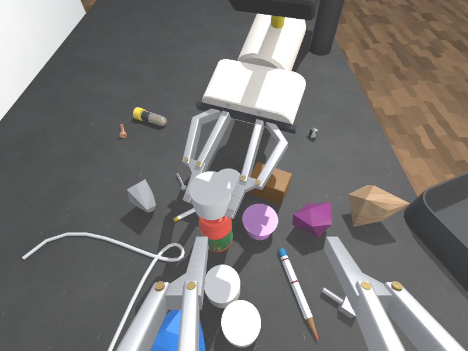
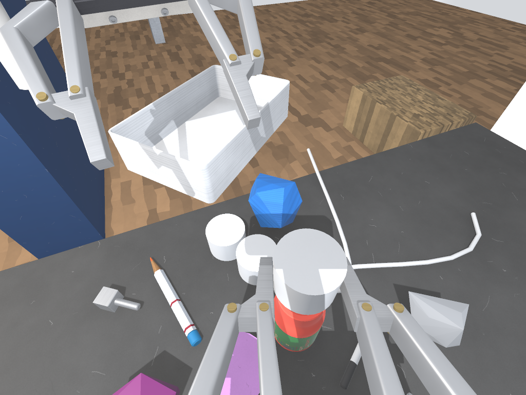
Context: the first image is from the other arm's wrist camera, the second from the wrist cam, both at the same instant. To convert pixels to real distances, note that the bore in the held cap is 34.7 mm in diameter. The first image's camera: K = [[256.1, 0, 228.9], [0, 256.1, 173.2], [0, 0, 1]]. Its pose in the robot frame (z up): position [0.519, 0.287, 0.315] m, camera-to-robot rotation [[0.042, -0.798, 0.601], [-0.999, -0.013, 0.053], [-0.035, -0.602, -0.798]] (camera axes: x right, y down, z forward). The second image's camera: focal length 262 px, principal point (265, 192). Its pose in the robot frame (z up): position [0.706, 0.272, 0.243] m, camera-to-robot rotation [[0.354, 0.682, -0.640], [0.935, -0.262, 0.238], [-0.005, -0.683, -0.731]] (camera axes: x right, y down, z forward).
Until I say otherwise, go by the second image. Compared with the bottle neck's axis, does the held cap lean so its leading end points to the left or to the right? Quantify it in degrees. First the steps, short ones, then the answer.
Leading end at (304, 281)
20 mm back along its center line: (308, 265)
If it were straight, that would be at (308, 265)
The difference has a component of 0.3 px to the right
At about 1.88 px/mm, that's 0.3 / 1.88 = 0.2 mm
Its tail end leans asin(0.2 / 20) = 1° that way, so its leading end points to the left
Answer: 1° left
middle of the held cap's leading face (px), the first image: (212, 203)
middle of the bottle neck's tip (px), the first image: (213, 212)
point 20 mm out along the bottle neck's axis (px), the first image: (211, 202)
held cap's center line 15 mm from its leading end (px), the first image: (211, 195)
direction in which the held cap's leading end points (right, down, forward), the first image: [0.04, 0.61, 0.79]
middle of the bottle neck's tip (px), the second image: (302, 294)
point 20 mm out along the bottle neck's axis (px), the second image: (305, 280)
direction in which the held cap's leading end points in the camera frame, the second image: [0.00, 0.68, 0.73]
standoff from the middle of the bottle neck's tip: 19.4 mm
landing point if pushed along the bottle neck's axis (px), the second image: (301, 294)
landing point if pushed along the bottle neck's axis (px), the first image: (214, 212)
